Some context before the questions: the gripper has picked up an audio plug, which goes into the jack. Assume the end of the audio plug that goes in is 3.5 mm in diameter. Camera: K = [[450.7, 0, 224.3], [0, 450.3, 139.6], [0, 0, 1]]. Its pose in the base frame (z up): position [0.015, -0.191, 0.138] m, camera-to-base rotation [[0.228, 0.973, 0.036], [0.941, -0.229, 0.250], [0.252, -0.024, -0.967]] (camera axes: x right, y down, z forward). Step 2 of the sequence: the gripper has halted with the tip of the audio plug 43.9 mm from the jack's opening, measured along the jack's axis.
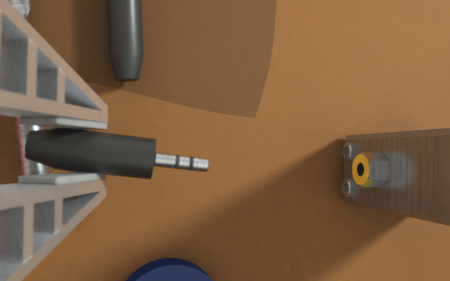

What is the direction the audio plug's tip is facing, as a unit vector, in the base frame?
[0.35, 0.94, 0.02]

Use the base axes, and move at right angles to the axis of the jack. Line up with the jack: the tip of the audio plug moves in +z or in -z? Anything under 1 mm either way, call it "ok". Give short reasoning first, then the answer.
Move down in the image ≈ 0.0 mm, along [0.96, -0.27, 0.03]
Move away from the camera ≈ 1.5 mm, along [0.02, -0.01, -1.00]
z: 0.0 × 0.03 + 1.5 × -1.0 = -1.5 mm
Final answer: -z

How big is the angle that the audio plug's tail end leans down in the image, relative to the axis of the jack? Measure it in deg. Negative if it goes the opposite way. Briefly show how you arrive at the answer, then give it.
Tip at [208, 165]
30 mm back along its center line: [85, 151]
If it were straight, that would be at [84, 162]
The difference has a component of 11.1 px up in the image
At about 4.23 px/mm, that's 11.1 / 4.23 = 2.6 mm
Its tail end leans asin(2.6 / 30) = 5° that way, so its tip points down in the image
Final answer: -5

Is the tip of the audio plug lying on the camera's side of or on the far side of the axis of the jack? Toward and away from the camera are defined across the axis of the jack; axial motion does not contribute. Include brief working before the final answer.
Tip at [208, 165], jack at [360, 169]
Gap along the axis ≈ 43.9 mm
Pushed straight in, it lands at [363, 169]
Its miss has a component of 2.9 px towards the camera
Scale that way ≈ 1.96 px/mm
Offset = 2.9 / 1.96 = 1.5 mm
Final answer: Camera's side

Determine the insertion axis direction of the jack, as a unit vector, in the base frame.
[0.27, 0.96, 0.00]

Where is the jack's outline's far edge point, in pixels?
[356, 169]

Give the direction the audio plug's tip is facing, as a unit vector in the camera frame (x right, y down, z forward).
[0.97, 0.13, 0.23]
